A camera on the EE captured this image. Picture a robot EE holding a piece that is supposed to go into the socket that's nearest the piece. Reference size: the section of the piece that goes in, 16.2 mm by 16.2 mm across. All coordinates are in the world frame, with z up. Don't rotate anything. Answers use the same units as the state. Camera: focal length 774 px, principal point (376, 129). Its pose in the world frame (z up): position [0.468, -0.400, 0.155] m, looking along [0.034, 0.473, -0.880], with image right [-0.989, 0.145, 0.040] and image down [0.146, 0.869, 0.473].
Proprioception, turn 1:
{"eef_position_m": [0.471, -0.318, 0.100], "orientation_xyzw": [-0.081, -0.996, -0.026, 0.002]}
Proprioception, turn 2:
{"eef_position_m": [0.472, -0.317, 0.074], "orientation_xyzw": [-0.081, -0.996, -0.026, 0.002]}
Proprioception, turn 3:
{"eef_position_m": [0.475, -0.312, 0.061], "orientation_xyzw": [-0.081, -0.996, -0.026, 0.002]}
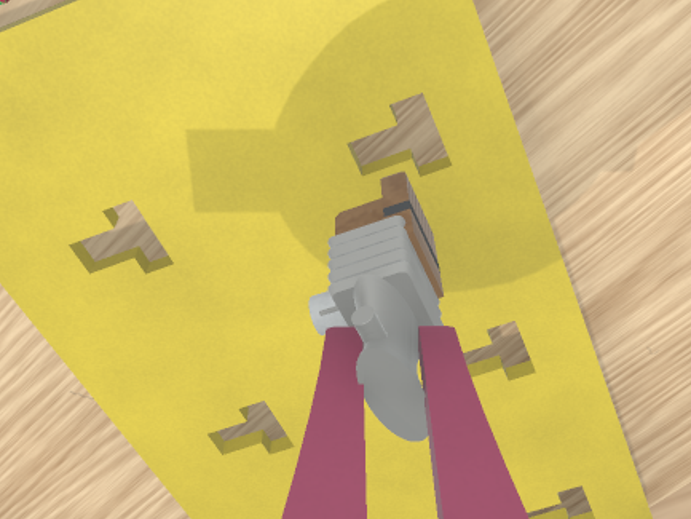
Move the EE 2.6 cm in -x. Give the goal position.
[0.449, -0.312, 0.061]
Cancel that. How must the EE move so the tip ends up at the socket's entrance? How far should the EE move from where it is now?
[-0.005, -0.006, -0.014]
